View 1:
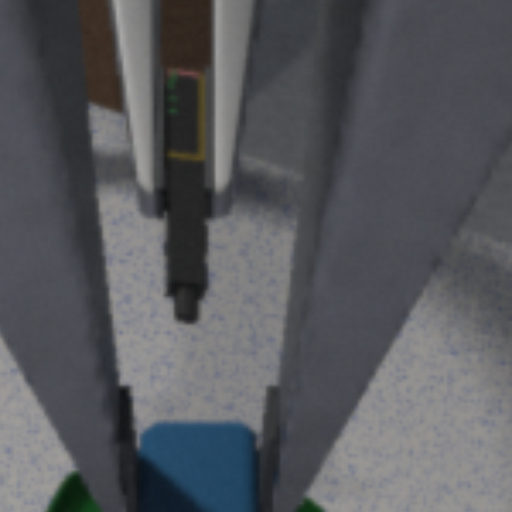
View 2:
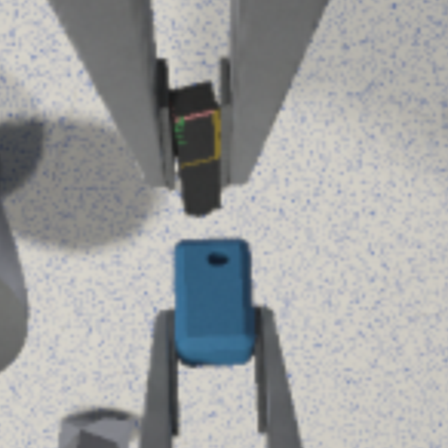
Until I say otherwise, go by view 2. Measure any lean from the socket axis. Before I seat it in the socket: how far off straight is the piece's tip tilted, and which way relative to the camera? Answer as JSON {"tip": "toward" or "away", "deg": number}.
{"tip": "away", "deg": 5}
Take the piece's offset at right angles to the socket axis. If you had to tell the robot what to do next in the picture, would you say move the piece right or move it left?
I'd say move it right.
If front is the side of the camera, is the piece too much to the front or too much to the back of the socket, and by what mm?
Too much to the front, 1 mm.
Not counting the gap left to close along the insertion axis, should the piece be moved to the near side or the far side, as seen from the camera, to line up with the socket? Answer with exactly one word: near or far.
far
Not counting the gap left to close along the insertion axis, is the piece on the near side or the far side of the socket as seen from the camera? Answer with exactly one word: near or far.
near
